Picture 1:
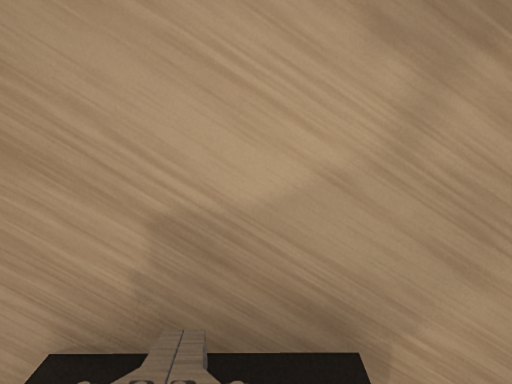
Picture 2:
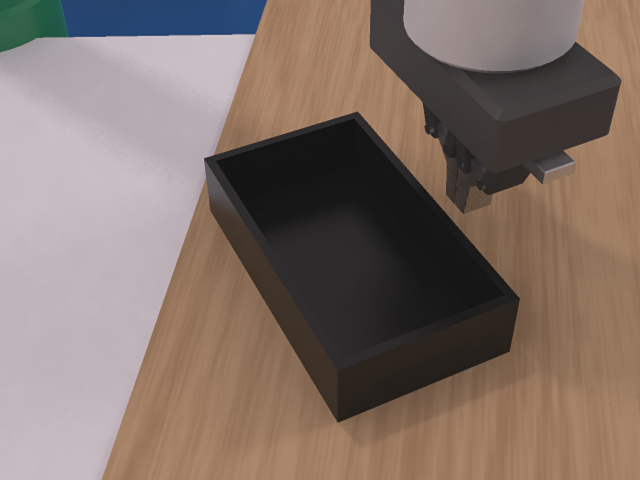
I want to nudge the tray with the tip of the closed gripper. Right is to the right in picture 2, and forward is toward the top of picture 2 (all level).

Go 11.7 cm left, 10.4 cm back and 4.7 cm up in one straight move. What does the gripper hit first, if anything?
The tray
